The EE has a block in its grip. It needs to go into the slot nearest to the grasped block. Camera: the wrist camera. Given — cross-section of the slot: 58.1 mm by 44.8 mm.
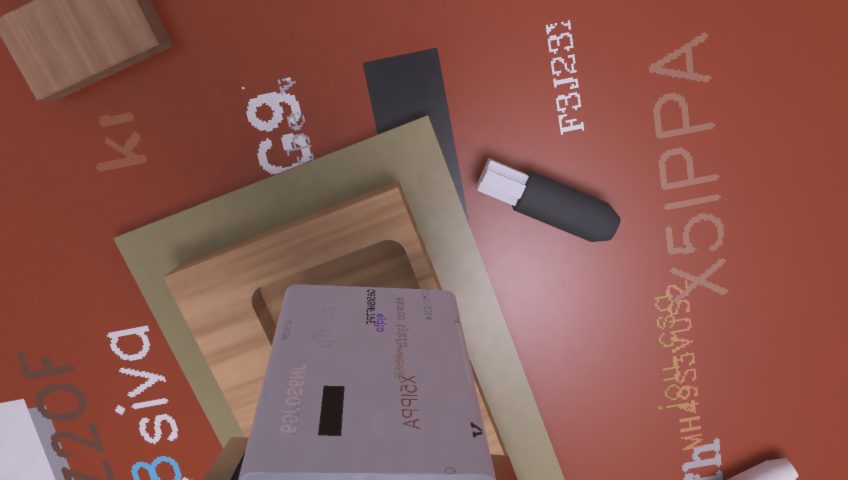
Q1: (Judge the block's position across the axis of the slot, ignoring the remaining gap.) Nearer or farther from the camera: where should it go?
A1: farther
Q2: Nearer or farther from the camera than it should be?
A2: nearer
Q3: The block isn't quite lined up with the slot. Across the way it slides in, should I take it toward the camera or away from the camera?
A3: away
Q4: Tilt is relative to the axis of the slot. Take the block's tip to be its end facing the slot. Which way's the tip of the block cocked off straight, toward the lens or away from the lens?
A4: Toward
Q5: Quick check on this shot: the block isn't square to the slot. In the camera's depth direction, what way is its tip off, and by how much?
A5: Toward the camera, 10.7°
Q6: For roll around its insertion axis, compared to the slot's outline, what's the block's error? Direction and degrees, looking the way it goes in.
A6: Clockwise 25.6°
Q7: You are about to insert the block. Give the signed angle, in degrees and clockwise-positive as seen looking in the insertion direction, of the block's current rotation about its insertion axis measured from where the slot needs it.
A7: +25.6°
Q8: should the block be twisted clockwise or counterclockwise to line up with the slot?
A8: counterclockwise
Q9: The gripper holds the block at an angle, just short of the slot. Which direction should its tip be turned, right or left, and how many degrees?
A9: Right, 6.6 degrees
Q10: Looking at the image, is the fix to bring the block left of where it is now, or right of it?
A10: The fix is to bring it left.
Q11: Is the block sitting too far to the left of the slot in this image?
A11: No
